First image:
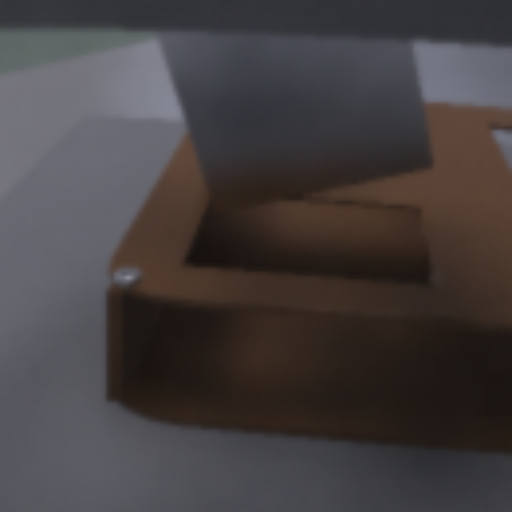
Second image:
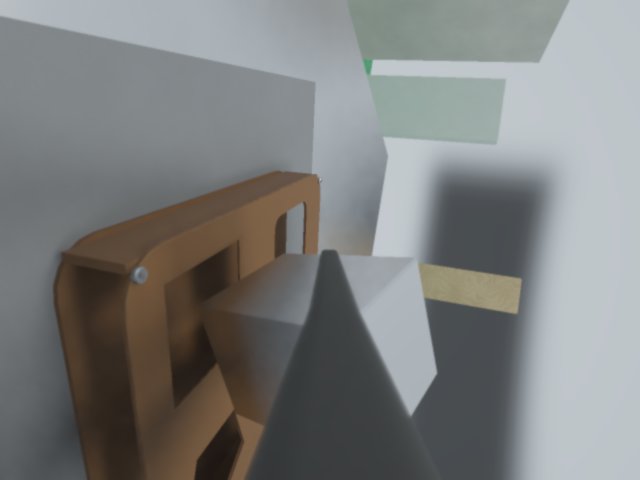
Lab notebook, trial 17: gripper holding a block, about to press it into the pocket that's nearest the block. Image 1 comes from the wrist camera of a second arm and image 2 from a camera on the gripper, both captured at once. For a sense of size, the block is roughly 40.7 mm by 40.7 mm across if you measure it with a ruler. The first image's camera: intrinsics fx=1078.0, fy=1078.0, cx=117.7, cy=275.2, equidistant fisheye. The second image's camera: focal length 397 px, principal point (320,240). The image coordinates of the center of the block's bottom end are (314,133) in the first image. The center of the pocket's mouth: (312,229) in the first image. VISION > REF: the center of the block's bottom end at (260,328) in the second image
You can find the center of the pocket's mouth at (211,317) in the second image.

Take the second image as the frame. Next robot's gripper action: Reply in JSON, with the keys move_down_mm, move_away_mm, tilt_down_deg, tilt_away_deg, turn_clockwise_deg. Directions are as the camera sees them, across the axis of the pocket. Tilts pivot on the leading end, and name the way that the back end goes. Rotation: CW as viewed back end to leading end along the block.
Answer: {"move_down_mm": -0.1, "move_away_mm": 1.4, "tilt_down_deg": 1, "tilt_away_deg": 24, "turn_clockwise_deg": 6}
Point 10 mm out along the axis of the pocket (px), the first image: (315,182)
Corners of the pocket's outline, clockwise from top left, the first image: (212,188), (420,203), (434,281), (181,261)
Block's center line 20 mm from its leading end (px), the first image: (292,45)
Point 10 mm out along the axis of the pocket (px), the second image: (235,322)
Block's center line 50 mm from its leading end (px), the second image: (383,353)
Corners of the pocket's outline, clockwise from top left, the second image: (166,285), (240,239), (242,338), (176,410)
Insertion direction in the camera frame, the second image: [-0.95, -0.14, 0.27]
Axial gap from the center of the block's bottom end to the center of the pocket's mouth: 20.4 mm
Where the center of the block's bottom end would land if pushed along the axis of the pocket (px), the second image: (209,317)
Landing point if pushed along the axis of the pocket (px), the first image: (308,231)
